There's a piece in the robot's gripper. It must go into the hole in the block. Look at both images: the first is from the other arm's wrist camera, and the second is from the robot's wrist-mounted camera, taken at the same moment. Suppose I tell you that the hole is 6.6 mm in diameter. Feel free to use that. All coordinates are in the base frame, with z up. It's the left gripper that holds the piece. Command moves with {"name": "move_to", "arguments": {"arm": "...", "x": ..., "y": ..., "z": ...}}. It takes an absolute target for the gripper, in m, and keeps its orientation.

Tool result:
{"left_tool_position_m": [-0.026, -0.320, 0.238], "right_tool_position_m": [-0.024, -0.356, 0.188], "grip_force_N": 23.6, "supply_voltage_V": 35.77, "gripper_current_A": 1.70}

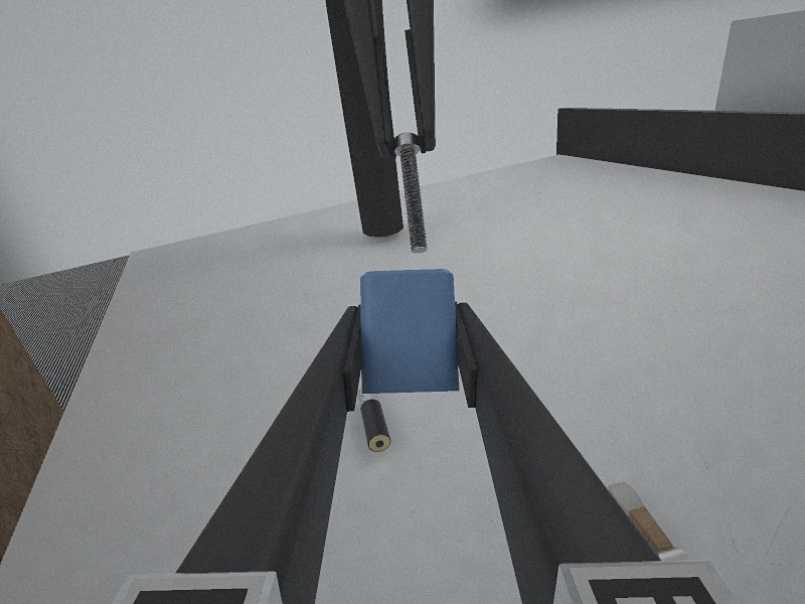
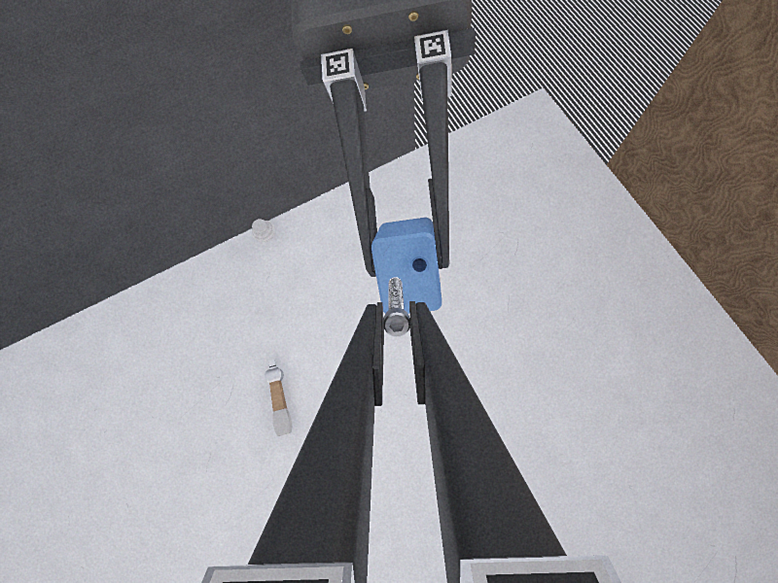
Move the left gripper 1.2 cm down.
{"name": "move_to", "arguments": {"arm": "left", "x": -0.026, "y": -0.320, "z": 0.226}}
